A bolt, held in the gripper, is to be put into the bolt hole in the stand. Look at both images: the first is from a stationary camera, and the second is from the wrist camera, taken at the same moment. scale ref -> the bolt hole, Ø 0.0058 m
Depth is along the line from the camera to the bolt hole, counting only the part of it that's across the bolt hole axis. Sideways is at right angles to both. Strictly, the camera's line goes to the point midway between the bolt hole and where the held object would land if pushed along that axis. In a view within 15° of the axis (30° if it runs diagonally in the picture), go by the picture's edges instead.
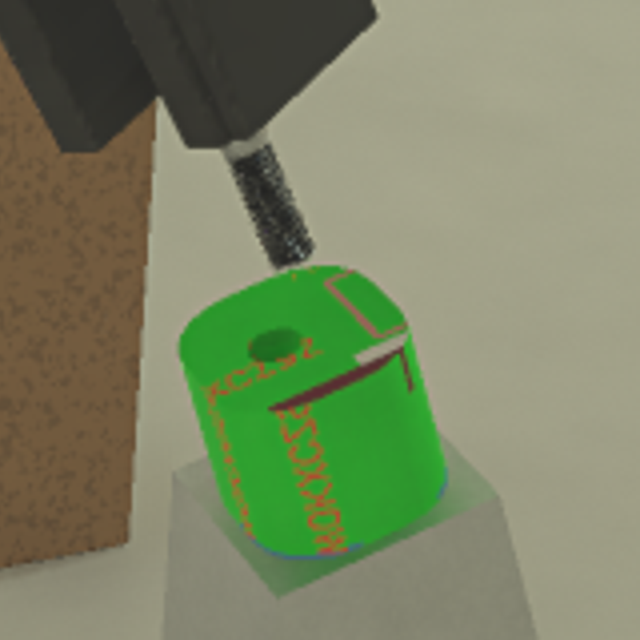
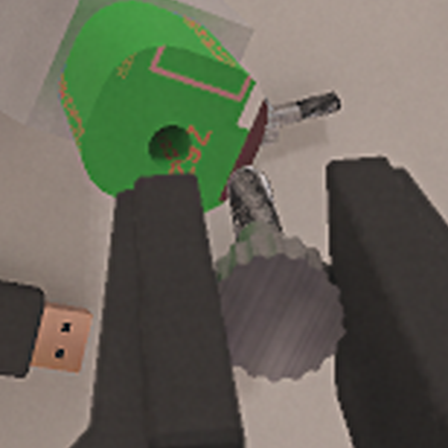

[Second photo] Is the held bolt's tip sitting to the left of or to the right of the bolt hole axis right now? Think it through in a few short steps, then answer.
Tip at (248, 186), bolt hole at (170, 146)
Gap along the axis ≈ 11.5 mm
Pushed straight in, it lands at (215, 138)
Its miss has a component of 42.5 px to the right
Scale that way ≈ 7.85 px/mm
Offset = 42.5 / 7.85 = 5.4 mm
Answer: right
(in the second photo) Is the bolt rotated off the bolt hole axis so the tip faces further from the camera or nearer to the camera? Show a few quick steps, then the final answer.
Tip at (248, 186)
20 mm back along its center line: (271, 290)
If it were straight, that would be at (327, 300)
The difference has a component of 34.4 px nearer to the camera
At about 9.03 px/mm, that's 34.4 / 9.03 = 3.8 mm
Its back end leans asin(3.8 / 20) = 11° that way, so its tip points further from the camera
Answer: further
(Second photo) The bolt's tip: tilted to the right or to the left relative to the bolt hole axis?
right
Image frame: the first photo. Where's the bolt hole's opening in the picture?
(274, 345)
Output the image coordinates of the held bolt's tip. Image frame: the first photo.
(293, 259)
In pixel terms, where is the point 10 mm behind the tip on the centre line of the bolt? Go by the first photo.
(255, 167)
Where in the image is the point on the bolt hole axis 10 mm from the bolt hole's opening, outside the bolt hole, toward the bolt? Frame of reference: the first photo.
(250, 260)
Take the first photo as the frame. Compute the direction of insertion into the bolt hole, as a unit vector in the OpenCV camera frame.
[0.26, 0.90, 0.36]
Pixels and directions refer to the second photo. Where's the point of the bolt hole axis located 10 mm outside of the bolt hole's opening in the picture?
(194, 188)
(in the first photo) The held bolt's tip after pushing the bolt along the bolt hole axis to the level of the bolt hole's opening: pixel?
(321, 358)
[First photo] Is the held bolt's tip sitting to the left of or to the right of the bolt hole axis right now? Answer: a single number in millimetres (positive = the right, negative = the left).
4.1
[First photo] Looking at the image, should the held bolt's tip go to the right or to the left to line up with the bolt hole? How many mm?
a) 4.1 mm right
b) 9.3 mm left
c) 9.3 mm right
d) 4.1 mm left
d
